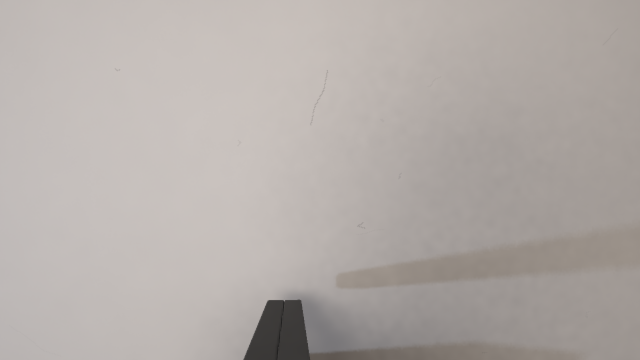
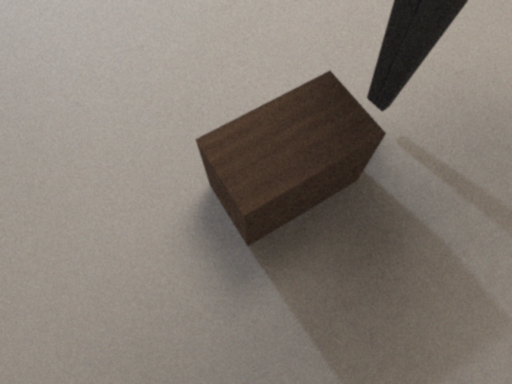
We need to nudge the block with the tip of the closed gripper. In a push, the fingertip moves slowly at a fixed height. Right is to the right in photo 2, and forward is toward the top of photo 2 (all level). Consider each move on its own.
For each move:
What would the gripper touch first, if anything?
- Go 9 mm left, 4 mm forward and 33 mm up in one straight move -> Nothing
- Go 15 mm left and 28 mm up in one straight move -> Nothing
